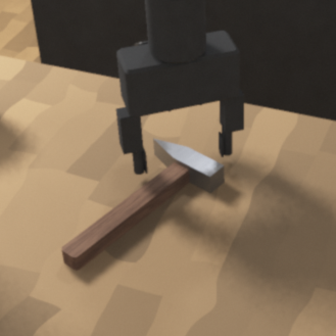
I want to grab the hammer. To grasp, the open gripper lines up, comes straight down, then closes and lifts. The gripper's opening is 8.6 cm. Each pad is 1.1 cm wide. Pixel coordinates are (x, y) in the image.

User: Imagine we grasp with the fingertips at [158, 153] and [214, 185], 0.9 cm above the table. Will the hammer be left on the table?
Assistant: Yes.
